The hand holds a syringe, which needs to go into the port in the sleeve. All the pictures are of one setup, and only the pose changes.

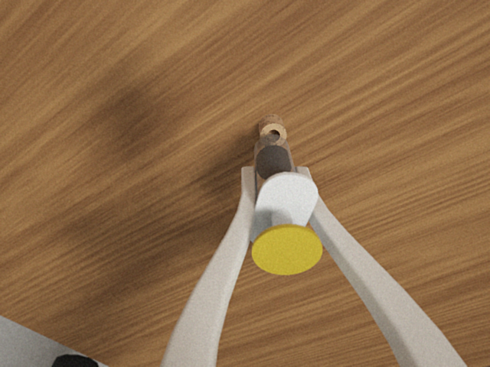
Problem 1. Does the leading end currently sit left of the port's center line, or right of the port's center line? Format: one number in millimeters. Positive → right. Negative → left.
-2.0
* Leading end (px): (269, 138)
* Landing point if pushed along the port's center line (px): (269, 136)

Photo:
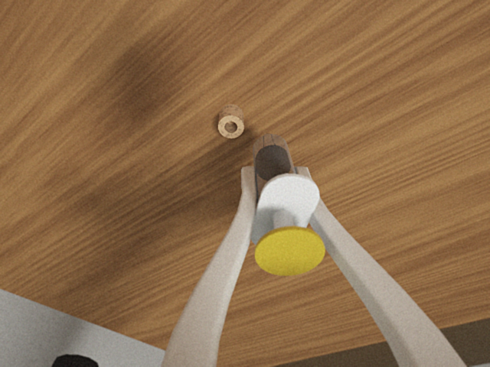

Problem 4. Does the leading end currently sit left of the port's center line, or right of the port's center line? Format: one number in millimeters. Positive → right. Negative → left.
18.5

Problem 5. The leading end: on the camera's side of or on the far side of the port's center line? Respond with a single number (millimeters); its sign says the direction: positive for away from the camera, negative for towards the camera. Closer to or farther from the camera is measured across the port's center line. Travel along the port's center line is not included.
1.8

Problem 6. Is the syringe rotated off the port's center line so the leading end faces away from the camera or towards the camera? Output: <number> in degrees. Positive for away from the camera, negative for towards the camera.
5
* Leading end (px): (267, 137)
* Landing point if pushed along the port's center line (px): (266, 127)
